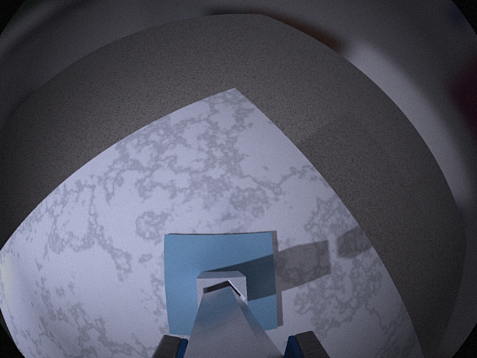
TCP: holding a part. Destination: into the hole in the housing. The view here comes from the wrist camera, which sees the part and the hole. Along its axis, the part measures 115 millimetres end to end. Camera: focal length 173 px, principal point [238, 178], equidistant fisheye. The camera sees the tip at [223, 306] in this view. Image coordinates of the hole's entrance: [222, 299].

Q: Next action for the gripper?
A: It's lined up and straight, so push it straight in.
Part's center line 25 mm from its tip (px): [224, 316]
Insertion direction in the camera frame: [-0.13, 0.41, 0.90]
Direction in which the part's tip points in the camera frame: [-0.13, 0.41, 0.90]
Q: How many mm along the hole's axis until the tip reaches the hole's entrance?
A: Unclear from this far: roughly 16 to 34 mm. A closer look would help.
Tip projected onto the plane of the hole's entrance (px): [222, 299]
